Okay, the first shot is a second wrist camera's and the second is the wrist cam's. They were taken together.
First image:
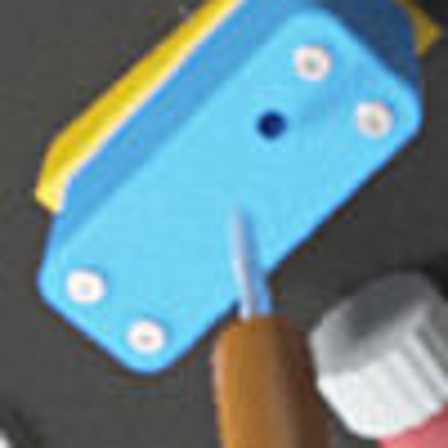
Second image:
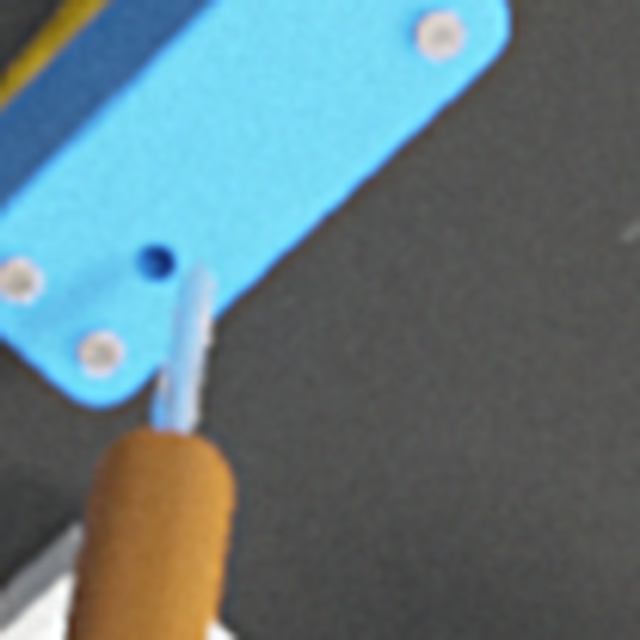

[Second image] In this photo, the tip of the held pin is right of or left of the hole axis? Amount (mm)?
Right, 3.9 mm

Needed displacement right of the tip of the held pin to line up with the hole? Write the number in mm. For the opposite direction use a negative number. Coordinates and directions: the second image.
-3.9

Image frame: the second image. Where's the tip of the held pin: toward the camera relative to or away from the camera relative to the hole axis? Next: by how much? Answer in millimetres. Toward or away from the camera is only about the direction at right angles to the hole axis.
Toward, 5.1 mm

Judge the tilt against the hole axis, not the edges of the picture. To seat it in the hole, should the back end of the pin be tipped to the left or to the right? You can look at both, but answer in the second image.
right

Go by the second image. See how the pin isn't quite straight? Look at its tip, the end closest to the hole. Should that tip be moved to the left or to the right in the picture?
Left

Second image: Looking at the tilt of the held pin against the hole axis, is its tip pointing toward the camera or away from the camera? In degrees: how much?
Toward, 1.1°

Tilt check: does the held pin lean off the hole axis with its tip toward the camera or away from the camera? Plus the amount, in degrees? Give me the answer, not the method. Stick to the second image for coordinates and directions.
Toward, 1.1°
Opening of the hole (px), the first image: [271, 125]
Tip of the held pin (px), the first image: [239, 206]
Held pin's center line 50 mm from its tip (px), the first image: [273, 415]
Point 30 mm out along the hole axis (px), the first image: [265, 237]
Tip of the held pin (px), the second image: [200, 261]
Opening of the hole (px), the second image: [155, 262]
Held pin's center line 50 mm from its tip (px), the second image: [146, 571]
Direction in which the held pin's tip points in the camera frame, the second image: [0.09, -0.60, 0.79]
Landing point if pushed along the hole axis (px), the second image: [197, 207]
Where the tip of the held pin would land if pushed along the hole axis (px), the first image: [243, 166]
